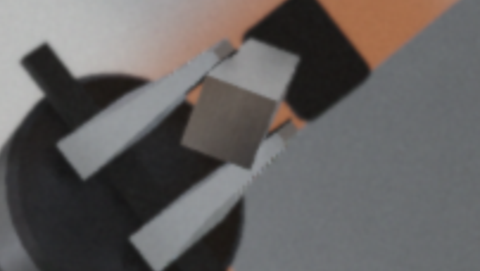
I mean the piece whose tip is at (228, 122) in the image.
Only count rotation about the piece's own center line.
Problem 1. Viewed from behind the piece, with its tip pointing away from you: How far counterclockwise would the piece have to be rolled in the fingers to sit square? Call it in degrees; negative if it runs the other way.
31
